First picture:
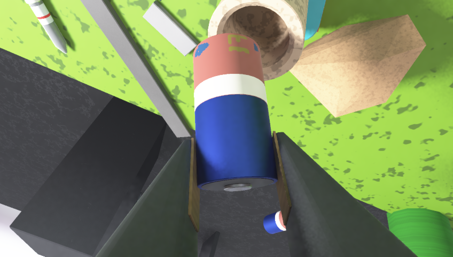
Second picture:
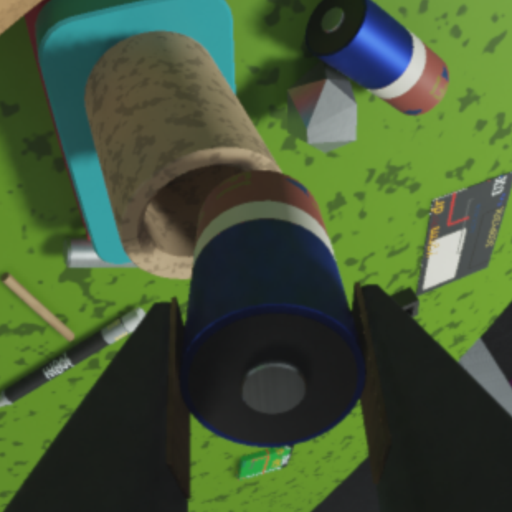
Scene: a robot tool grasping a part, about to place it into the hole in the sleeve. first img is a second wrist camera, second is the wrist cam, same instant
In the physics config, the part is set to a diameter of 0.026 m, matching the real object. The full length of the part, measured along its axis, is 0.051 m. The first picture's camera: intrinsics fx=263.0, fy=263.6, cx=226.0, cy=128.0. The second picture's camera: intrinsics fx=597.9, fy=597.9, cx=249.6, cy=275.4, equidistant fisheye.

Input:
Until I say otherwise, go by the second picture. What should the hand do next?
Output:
Tilt the part's tail end 10° to the right and 26° away from the viewer, pivoting on its leading end. Shift the part 10 mm to the left. Then guide it straight in.
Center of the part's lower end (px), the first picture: (226, 55)
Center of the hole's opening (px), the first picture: (254, 42)
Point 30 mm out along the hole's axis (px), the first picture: (238, 90)
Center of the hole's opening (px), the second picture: (207, 220)
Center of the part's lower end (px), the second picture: (260, 227)
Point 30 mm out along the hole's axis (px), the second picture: (254, 329)
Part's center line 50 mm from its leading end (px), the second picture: (273, 384)
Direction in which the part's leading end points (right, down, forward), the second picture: [-0.02, -0.50, 0.87]
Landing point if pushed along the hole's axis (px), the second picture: (247, 202)
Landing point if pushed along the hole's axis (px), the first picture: (231, 44)

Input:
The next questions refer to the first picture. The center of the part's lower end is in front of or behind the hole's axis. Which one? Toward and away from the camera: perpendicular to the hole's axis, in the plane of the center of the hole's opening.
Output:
Behind

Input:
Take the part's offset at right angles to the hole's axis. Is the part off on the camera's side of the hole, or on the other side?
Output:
the other side

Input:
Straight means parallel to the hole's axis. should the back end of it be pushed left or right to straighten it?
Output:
left

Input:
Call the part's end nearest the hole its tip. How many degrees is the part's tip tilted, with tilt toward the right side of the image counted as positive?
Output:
-23°

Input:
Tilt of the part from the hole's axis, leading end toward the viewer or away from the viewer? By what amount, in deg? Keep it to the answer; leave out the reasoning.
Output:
Toward, 16°
